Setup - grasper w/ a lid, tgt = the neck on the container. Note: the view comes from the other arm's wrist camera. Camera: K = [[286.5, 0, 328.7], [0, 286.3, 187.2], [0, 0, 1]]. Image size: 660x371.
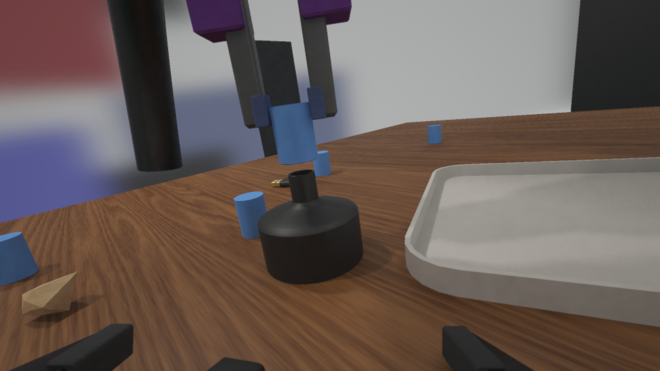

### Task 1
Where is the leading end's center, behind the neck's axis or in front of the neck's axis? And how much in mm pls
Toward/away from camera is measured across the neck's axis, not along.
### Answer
Unclear from this view: probably between 8.0 mm in front and 3.0 mm behind. A closer look or another angle would help.

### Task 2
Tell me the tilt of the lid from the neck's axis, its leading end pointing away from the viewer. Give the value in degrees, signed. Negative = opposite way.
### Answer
0

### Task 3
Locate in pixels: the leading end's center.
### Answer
[298, 160]

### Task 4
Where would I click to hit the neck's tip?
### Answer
[301, 172]

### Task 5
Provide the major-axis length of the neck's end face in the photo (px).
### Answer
27

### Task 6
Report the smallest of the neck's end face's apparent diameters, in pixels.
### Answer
6

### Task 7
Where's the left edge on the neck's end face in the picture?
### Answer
[287, 174]

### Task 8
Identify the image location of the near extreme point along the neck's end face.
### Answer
[301, 175]

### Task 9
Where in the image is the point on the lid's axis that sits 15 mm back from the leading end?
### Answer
[293, 130]

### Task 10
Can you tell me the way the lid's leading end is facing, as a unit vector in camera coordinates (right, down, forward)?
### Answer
[0.14, 0.95, 0.27]

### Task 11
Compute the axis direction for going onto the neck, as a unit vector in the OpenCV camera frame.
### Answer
[0.14, 0.95, 0.27]

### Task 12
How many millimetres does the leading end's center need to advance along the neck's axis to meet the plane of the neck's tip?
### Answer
6.3 mm

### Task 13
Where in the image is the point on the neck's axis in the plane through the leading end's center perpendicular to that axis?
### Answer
[298, 160]

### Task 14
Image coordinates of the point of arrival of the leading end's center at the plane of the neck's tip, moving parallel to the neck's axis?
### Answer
[301, 172]

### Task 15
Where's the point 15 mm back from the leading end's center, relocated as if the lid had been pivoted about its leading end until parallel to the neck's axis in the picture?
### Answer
[293, 130]
